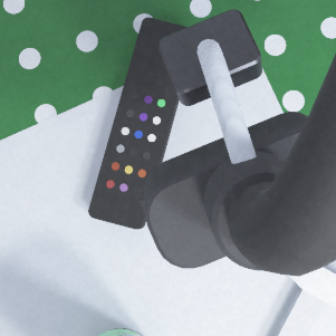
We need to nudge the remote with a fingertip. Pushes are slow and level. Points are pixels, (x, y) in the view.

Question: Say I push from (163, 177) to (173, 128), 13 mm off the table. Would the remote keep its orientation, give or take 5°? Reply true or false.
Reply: true
